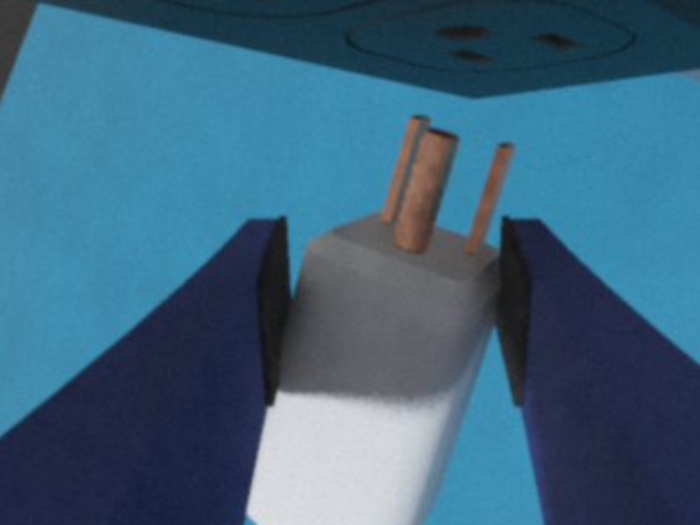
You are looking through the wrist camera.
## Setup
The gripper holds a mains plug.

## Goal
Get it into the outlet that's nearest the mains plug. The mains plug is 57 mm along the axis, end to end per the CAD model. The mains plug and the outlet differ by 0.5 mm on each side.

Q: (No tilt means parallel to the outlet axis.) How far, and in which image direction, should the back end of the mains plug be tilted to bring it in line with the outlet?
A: 17° to the right
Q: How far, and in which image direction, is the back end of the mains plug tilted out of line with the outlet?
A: 17° to the left
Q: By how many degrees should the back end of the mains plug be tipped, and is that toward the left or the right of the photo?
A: 17°, toward the right.
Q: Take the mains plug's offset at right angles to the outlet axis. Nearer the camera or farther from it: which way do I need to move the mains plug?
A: Nearer the camera.
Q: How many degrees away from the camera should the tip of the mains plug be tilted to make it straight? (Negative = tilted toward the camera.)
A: 13°
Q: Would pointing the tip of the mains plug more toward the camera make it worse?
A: Yes
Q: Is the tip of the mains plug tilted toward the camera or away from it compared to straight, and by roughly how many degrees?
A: Toward the camera, 13°
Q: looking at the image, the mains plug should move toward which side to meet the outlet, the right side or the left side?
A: the right side
